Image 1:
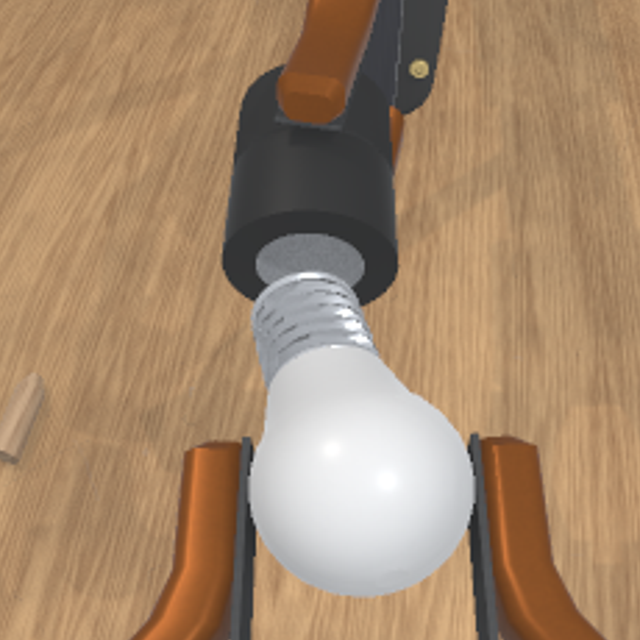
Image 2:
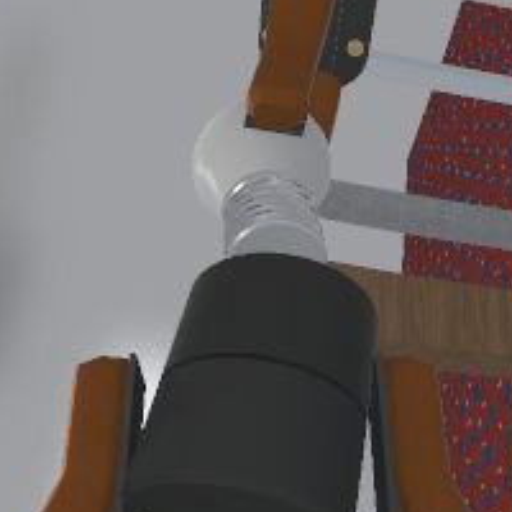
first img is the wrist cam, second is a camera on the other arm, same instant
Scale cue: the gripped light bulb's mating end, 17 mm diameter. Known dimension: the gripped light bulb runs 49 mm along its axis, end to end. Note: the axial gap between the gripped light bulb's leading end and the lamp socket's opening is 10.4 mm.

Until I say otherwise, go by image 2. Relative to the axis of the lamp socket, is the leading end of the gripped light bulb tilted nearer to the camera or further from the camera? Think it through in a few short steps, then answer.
Leading end at [276, 263]
30 mm back along its center line: [263, 178]
If it were straight, that would be at [303, 149]
The difference has a component of 30.0 px further from the camera
At about 3.93 px/mm, that's 30.0 / 3.93 = 7.6 mm
Its tail end leans asin(7.6 / 30) = 15° that way, so its leading end points nearer to the camera
Answer: Nearer
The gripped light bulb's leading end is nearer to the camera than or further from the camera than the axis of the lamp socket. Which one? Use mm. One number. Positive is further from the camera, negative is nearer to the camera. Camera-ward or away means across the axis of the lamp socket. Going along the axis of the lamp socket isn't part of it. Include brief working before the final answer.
Image 2: leading end at [276, 263], lamp socket at [282, 317]
Image 1: leading end at [303, 310], lamp socket at [309, 267]
Let g be the gap along the axis, d the offset away from image 2's camera, and s the offset to the right in image 2
s ≈ -2.7 mm
In image 2 it looks 8.4 mm out along the axis: 0.78 g - 0.62 d - 0.01 s = 8.4
In image 1 it looks -0.8 mm across the axis (right is positive): 0.99 d + 0.13 s = -0.8
Solving: g = 10.4 mm, d = -0.5 mm
Answer: -0.5
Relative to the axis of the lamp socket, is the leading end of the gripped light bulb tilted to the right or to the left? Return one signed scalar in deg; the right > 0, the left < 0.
+12
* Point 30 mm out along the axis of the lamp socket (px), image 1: [305, 431]
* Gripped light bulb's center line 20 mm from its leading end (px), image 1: [333, 404]
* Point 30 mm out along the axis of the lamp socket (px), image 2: [309, 190]
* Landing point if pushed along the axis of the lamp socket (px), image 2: [265, 312]
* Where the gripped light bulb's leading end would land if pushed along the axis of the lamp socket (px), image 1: [305, 257]
